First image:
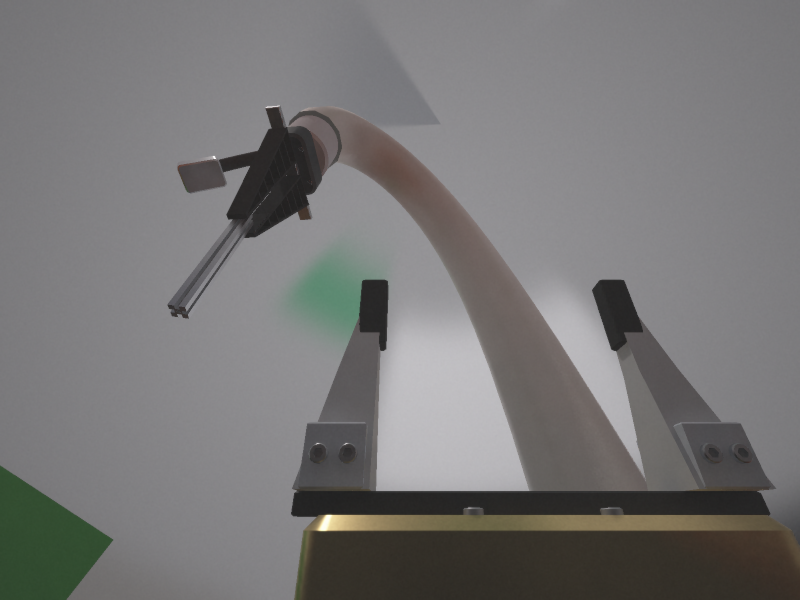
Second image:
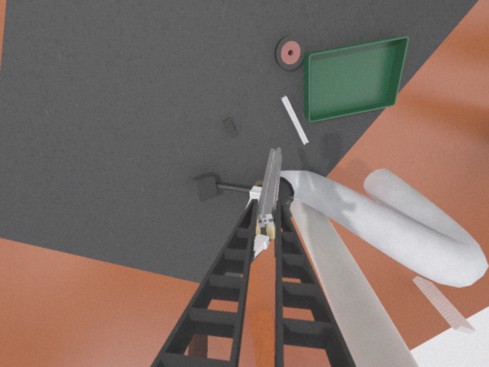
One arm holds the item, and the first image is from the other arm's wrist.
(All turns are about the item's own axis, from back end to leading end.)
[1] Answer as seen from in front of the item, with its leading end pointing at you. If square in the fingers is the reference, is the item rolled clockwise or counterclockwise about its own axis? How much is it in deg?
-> 15° clockwise
